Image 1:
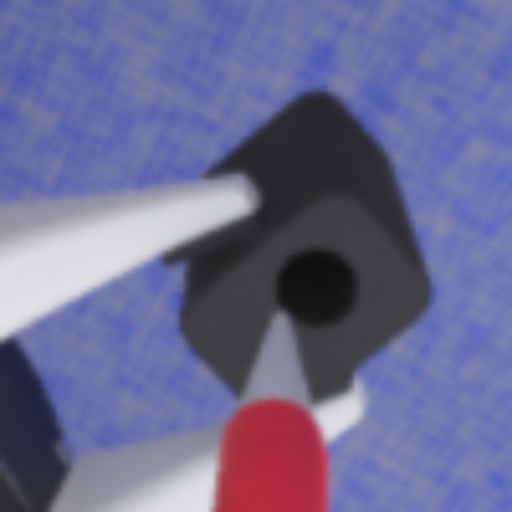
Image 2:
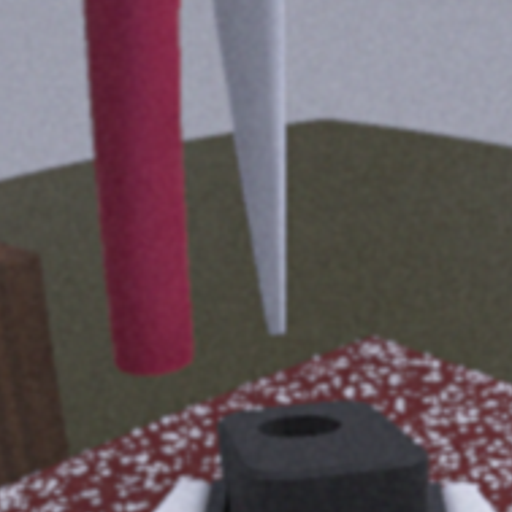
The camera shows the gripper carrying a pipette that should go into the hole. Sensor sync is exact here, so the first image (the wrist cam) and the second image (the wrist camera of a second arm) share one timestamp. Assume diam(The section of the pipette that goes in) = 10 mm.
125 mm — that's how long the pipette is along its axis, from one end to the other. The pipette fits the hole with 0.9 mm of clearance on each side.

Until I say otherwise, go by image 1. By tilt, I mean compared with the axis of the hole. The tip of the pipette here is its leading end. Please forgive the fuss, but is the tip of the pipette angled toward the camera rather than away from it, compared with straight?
No
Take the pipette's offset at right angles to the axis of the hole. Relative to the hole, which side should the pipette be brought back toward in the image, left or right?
Right
